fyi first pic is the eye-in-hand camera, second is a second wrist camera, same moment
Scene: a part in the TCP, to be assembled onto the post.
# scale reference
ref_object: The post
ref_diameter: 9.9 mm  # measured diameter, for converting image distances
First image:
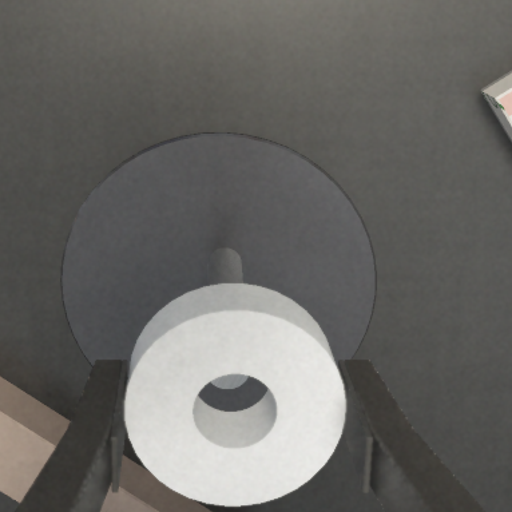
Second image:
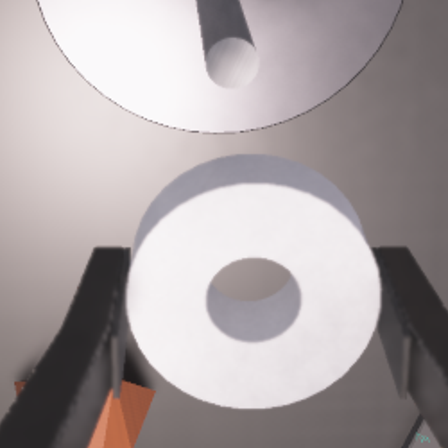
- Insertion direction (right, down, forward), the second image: [-0.04, -0.27, 0.96]
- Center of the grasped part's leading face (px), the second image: x=249, y=261
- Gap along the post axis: 38 mm
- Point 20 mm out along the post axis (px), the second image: x=241, y=100

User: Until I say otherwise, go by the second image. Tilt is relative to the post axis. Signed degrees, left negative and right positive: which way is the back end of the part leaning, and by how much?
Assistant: -2°

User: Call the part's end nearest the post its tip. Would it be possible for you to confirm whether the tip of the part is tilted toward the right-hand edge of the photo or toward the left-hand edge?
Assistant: It is tilted toward the right-hand edge.

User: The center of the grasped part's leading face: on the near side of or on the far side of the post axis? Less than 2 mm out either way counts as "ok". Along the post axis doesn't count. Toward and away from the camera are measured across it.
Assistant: Far side

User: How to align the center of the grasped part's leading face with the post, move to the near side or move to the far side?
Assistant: Near side
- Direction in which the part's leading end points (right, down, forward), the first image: [0.00, -0.27, 0.96]
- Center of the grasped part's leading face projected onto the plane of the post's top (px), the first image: x=228, y=289
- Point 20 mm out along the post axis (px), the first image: x=228, y=419
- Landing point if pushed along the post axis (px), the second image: x=231, y=161
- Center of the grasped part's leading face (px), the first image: x=231, y=377
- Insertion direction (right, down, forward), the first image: [0.04, -0.27, 0.96]
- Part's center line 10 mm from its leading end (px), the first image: x=234, y=408
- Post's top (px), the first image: x=227, y=369
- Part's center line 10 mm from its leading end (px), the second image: x=253, y=297
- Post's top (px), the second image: x=232, y=63

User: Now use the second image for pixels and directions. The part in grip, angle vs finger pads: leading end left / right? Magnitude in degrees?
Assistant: 0 degrees
